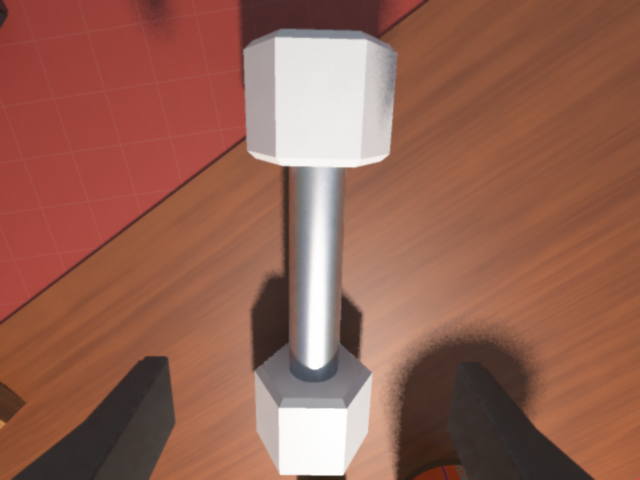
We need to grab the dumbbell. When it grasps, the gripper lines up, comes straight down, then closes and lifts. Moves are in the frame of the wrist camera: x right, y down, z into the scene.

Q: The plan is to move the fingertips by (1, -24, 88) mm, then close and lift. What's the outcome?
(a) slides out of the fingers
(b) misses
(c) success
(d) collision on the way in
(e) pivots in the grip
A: c
